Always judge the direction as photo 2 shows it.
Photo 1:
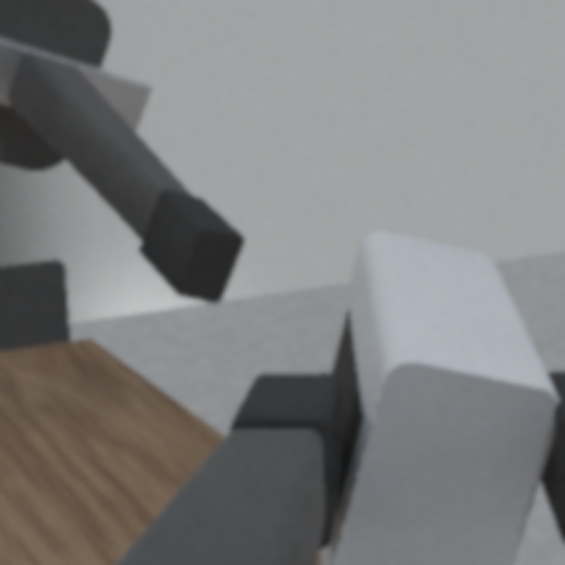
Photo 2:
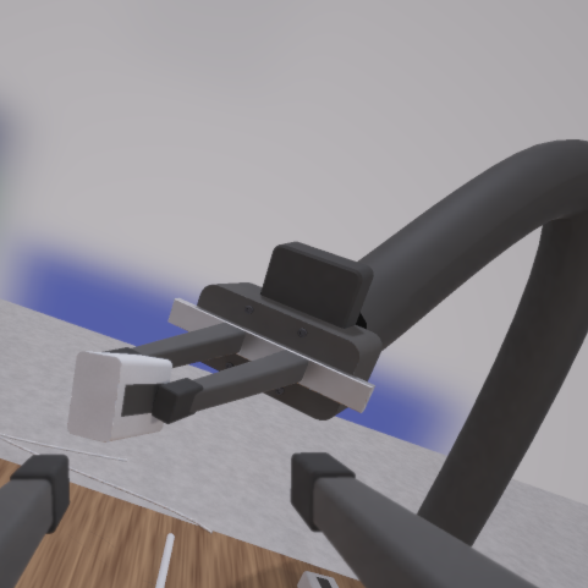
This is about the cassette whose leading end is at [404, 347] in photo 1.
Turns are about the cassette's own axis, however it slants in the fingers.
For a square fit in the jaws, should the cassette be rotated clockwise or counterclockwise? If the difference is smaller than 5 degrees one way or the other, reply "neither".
clockwise
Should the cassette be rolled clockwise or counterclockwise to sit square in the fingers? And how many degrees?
15 degrees clockwise
